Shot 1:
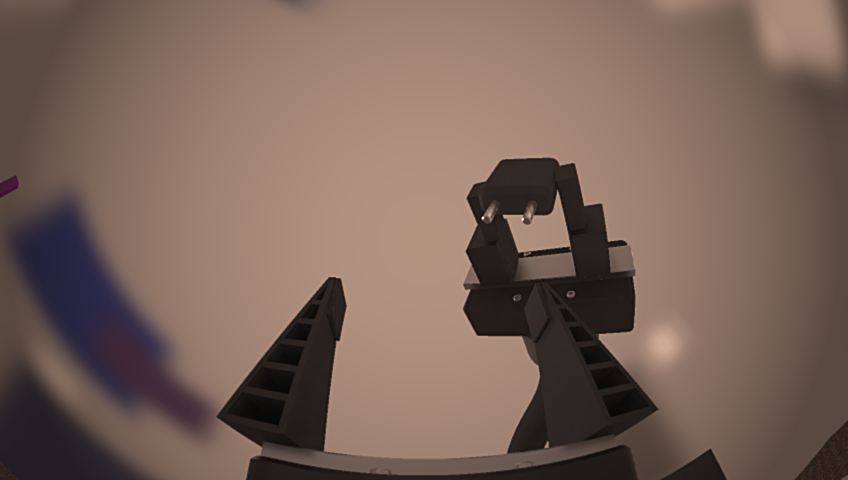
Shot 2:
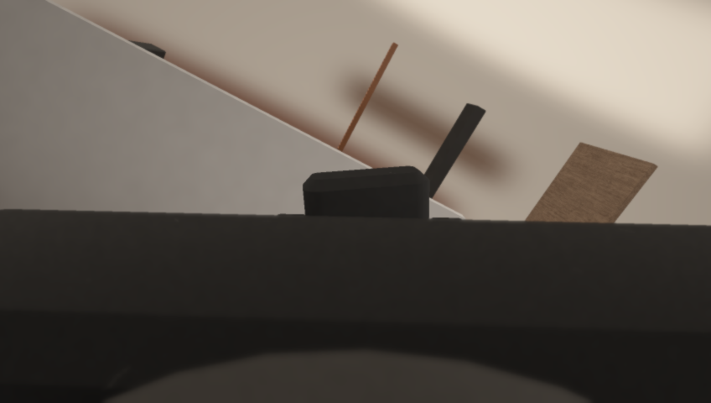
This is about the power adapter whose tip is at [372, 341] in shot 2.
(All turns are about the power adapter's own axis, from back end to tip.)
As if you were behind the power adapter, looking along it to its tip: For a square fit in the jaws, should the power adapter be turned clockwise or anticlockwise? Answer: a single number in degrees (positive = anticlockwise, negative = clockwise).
-10
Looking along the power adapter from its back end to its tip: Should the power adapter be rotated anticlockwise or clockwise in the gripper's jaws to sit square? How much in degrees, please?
clockwise, 10°
